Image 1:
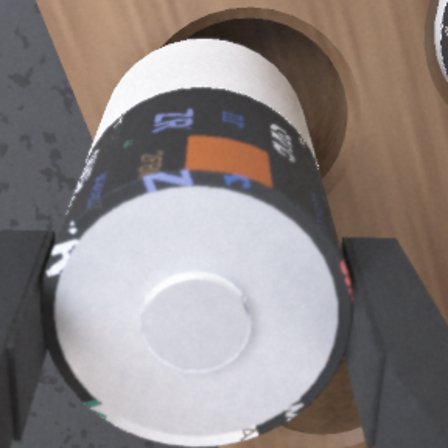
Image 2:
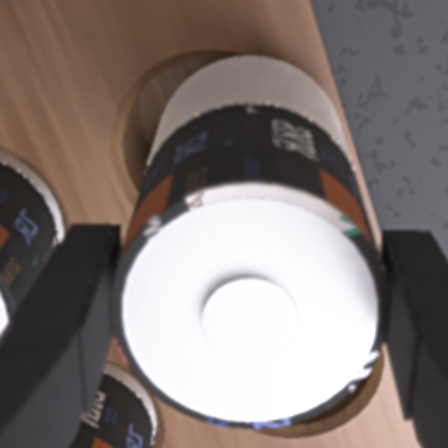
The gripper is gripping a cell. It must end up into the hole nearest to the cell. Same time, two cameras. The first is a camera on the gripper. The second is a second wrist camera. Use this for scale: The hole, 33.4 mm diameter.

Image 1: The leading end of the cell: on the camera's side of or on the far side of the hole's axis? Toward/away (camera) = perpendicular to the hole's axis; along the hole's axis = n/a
Far side
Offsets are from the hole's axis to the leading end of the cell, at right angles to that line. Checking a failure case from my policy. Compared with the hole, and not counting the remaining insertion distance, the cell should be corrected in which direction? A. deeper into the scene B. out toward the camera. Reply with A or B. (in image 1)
B
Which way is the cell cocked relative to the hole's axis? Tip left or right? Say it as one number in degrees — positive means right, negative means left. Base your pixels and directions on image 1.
0
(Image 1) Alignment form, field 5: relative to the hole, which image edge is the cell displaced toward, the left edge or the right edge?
Left edge
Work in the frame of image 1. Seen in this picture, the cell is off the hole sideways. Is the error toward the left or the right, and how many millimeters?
Toward the left, 7.0 mm
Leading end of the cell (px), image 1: (203, 141)
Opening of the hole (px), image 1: (246, 124)
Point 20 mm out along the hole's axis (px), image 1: (251, 165)
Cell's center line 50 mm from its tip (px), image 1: (197, 274)
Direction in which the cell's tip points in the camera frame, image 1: [0.03, -0.45, 0.89]
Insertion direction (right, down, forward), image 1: [0.02, -0.45, 0.89]
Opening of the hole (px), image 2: (212, 152)
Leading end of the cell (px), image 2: (249, 148)
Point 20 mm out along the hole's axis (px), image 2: (206, 192)
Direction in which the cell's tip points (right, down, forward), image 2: [0.01, -0.46, 0.89]
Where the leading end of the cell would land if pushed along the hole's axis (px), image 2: (249, 142)
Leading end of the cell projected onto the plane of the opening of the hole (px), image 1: (204, 135)
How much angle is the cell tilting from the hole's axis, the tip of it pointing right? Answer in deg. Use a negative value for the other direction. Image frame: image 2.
0
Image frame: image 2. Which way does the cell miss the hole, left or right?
right
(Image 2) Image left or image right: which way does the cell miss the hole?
Image right
